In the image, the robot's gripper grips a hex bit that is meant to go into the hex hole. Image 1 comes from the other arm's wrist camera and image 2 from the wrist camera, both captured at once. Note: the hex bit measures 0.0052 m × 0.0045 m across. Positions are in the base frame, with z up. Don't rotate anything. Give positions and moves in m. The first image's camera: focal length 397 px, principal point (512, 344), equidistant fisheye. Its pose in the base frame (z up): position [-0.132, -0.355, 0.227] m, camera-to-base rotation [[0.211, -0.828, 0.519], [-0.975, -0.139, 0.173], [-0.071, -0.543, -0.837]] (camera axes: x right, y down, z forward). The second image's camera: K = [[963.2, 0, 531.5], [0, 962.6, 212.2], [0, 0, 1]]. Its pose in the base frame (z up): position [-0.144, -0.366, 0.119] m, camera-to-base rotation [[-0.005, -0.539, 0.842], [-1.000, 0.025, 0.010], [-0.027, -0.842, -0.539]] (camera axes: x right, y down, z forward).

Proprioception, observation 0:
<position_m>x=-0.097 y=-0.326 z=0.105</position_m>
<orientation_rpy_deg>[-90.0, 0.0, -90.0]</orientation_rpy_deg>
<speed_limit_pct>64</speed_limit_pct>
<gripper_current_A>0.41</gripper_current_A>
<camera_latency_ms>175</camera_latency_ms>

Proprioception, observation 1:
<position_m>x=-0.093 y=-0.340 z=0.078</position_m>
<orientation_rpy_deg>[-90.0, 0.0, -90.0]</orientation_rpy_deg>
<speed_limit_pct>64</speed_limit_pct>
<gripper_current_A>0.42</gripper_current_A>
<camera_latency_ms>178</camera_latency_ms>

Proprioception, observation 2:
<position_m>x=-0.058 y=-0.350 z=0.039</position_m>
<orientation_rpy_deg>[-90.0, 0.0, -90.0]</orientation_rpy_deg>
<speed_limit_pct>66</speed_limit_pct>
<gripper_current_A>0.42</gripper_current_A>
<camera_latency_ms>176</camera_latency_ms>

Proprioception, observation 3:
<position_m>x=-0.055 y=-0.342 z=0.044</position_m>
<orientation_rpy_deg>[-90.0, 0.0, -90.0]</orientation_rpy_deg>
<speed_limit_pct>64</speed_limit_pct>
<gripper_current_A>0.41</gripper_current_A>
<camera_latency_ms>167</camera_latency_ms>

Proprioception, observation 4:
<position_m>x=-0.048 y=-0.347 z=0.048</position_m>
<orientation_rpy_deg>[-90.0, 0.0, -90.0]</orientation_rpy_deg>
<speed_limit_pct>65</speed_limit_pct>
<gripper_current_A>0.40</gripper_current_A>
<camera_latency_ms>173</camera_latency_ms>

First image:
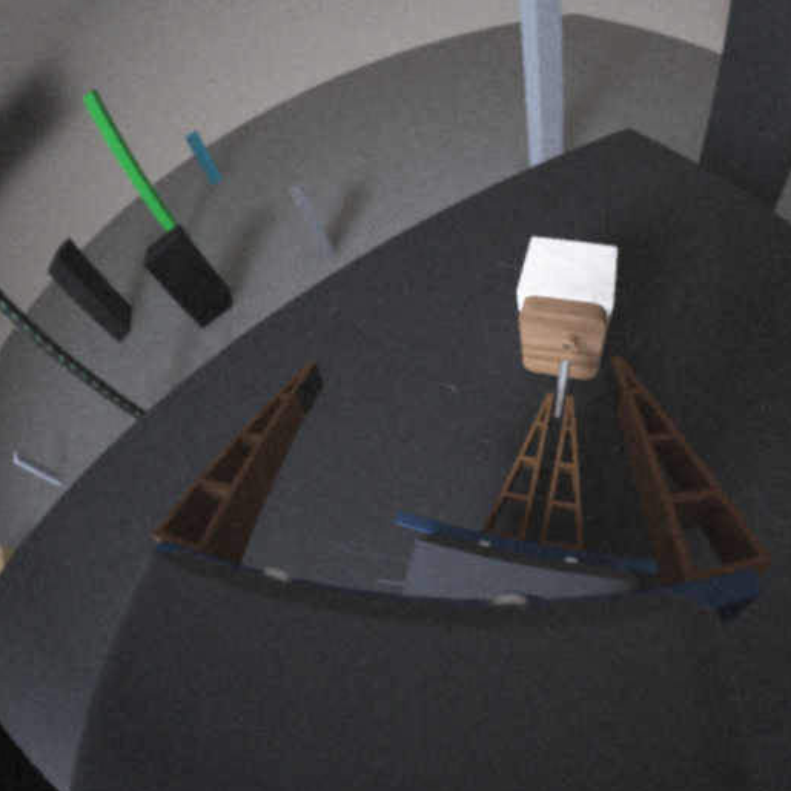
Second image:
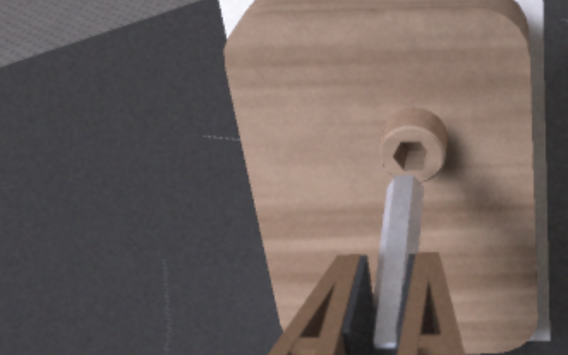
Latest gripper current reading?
0.40 A
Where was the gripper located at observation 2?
x=-0.058 y=-0.350 z=0.039
